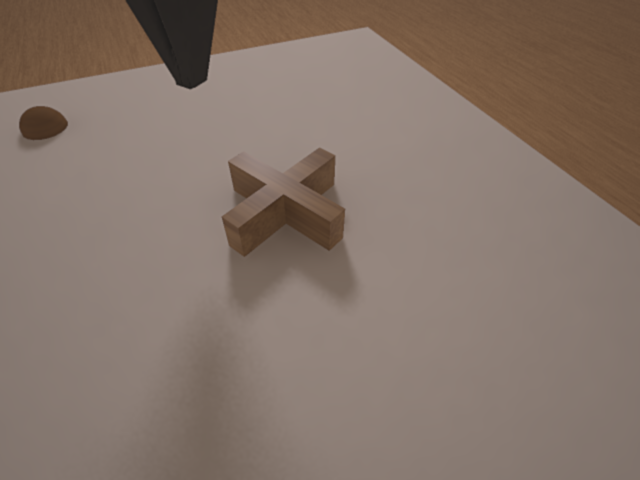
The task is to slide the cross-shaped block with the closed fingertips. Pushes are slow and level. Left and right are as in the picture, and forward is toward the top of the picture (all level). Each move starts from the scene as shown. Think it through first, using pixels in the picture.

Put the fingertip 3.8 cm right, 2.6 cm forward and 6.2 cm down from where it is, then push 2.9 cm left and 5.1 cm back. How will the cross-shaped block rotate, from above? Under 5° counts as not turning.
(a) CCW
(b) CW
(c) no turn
Center of mass: (284, 198)
Path: (269, 146) to (220, 190)
Looking along the push, its line passes 4.1 cm right of the center of mass.
Pushing on the right turns it counterclockwise.
Answer: a

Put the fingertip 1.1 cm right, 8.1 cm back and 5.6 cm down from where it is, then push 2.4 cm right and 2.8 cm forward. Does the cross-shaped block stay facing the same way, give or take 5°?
Center of mass: (284, 198)
Path: (204, 248) to (252, 213)
Looking along the push, its line passes 0.1 cm left of the center of mass.
That leaves almost no lever to turn it.
Answer: Yes.

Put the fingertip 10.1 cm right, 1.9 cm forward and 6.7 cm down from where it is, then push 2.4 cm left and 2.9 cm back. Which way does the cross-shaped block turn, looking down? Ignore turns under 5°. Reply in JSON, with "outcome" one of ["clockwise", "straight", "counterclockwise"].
Center of mass: (284, 198)
Path: (353, 156) to (321, 182)
Looking along the push, its line passes 0.4 cm left of the center of mass.
That leaves almost no lever to turn it.
Answer: {"outcome": "straight"}
